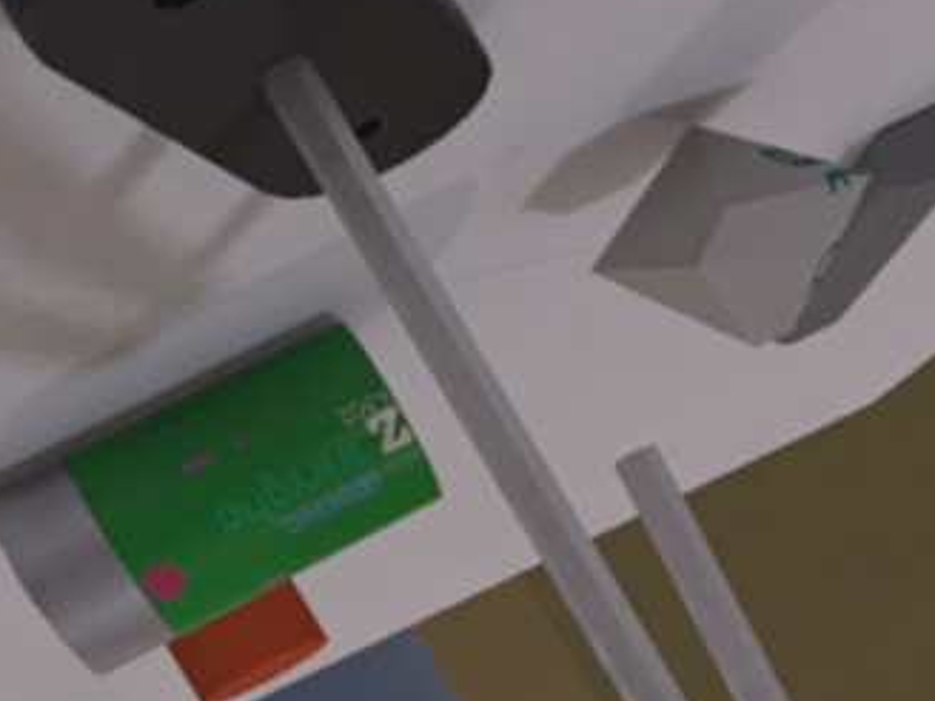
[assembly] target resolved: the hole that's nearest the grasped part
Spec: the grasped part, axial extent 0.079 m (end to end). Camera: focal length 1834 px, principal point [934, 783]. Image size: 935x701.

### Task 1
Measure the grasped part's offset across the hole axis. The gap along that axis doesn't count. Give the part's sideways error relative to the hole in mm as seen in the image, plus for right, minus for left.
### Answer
+6.9 mm

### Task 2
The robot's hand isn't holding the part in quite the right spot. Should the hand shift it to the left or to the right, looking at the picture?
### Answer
It should shift it to the left.

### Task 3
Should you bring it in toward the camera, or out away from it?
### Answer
Out away from it

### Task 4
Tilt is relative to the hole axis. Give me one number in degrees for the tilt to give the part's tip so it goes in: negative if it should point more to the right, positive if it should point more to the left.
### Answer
+3°
